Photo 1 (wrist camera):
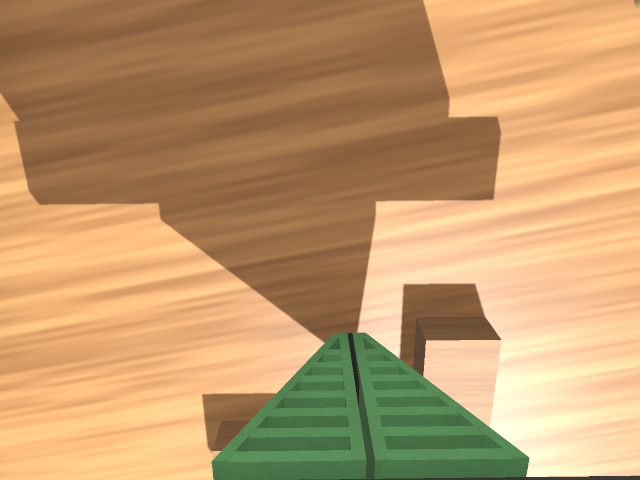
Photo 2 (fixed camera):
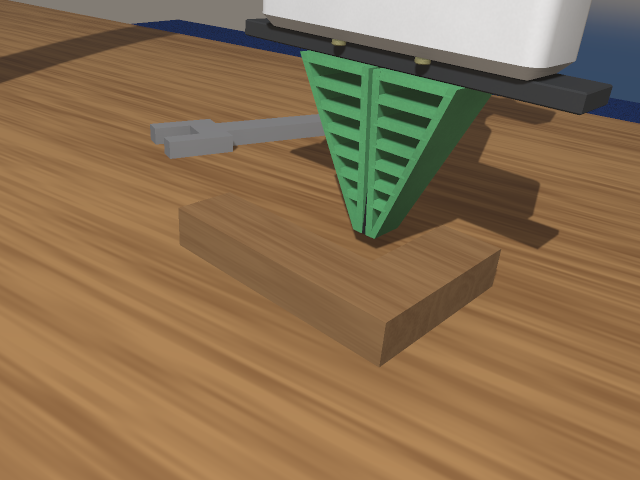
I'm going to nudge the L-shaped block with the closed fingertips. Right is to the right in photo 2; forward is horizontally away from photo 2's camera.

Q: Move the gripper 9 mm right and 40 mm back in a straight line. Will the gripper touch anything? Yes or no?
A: Yes
